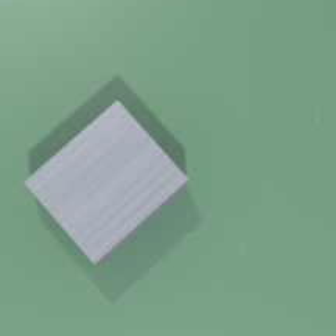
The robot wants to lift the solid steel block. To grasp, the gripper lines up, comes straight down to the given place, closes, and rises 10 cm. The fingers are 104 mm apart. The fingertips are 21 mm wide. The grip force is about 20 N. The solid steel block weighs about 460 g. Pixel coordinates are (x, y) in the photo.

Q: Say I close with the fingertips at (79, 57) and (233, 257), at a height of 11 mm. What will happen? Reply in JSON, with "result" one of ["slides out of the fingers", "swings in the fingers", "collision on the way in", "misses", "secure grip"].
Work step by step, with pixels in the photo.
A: Way in: clear.
The fingers overlap it by 18 mm from their tips.
Width at the pads: 42 mm
Once gripped, the pads press on it head-on.
Weight: about 460 g
Center of mass: (107, 183), 21 mm horizontally from the middle of where it's gripped
The pads can hold that.
Answer: {"result": "secure grip"}
